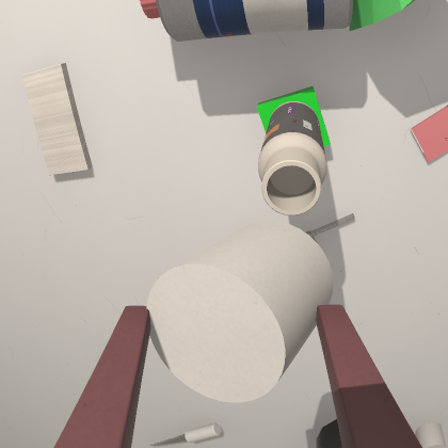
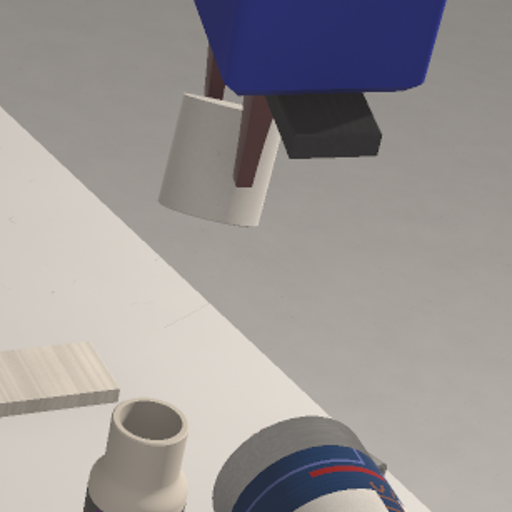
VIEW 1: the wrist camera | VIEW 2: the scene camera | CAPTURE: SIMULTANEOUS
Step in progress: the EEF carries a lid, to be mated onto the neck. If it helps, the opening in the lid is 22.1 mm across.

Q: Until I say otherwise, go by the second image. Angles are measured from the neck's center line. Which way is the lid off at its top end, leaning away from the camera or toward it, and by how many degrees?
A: Away from the camera, 22°
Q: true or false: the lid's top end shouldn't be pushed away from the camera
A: true
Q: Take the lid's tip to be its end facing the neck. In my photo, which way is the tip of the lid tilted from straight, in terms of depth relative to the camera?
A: Toward the camera
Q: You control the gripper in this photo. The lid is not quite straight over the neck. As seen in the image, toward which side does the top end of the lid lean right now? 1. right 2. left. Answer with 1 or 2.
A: 1
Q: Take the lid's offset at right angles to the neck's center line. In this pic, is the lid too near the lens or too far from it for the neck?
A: Too far
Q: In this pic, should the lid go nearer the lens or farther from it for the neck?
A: Nearer
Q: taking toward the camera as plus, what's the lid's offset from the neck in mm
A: -4 mm
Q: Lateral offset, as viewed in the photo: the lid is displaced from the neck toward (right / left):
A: Right
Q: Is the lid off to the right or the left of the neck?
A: It's off to the right.
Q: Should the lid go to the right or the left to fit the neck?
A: It should go to the left.
